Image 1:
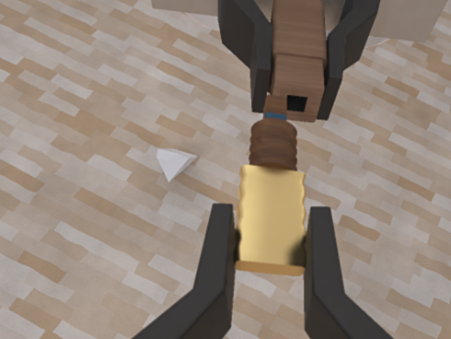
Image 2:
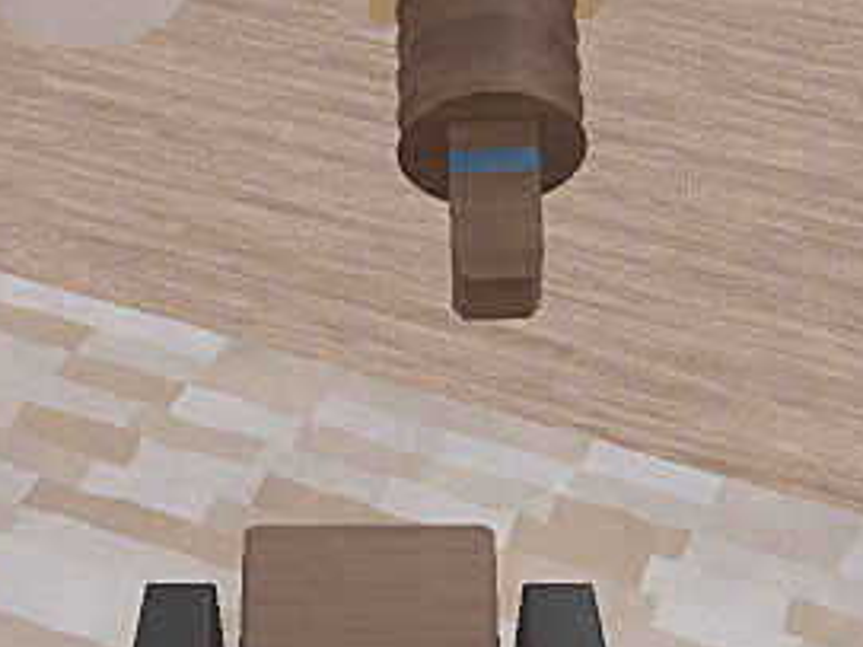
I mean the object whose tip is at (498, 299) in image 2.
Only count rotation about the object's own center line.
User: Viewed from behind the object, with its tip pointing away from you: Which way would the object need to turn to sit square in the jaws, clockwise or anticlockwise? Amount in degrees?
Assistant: Anticlockwise, 9°
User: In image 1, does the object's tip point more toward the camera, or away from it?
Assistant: Away
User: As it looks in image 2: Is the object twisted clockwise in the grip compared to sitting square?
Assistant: No
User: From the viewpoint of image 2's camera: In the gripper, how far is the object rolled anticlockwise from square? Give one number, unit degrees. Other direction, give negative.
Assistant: +9
